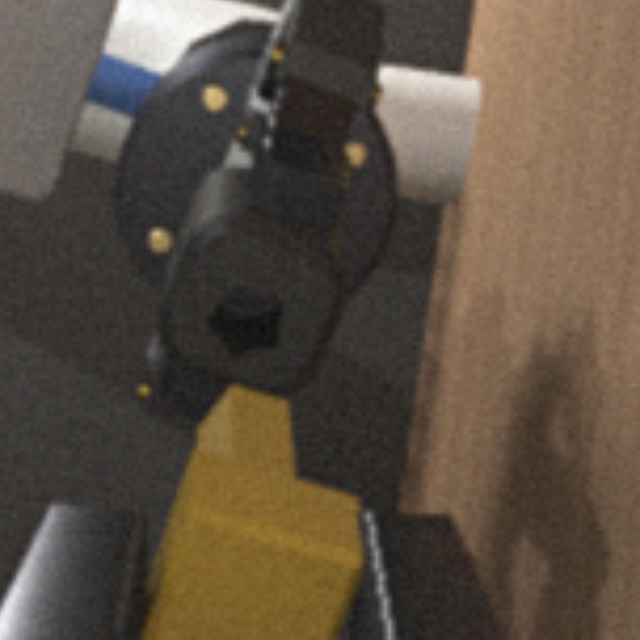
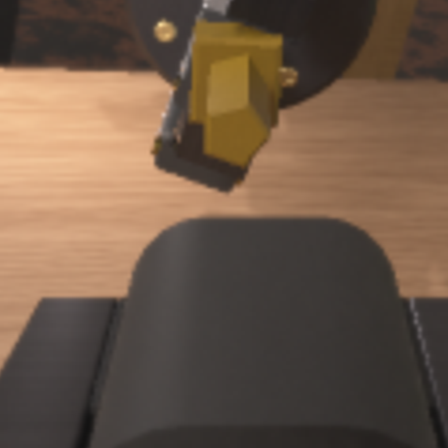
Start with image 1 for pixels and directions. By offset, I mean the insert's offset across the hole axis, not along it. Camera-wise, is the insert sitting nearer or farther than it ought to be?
nearer
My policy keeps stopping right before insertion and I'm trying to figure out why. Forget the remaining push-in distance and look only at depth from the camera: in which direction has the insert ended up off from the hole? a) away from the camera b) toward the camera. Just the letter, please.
b
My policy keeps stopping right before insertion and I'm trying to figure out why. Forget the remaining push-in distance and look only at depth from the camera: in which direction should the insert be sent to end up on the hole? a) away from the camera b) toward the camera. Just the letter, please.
a
